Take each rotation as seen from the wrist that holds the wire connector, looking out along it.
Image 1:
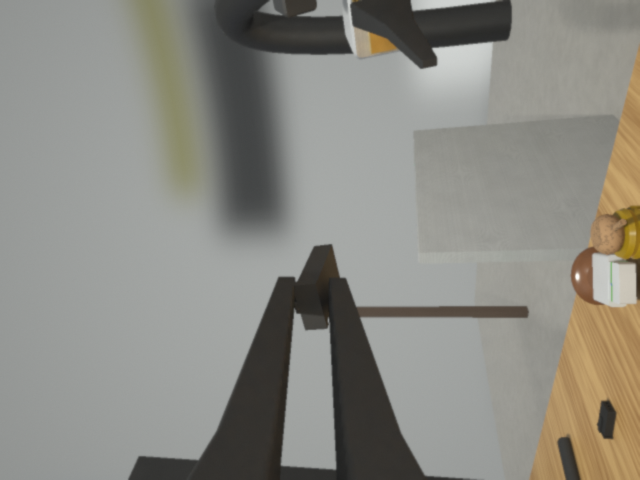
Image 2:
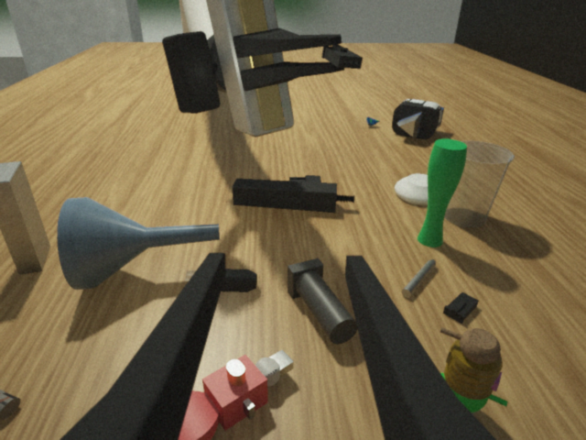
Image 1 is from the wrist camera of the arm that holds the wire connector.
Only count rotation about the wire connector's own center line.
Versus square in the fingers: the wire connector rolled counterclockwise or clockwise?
counterclockwise
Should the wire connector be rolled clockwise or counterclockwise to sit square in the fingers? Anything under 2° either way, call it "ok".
clockwise
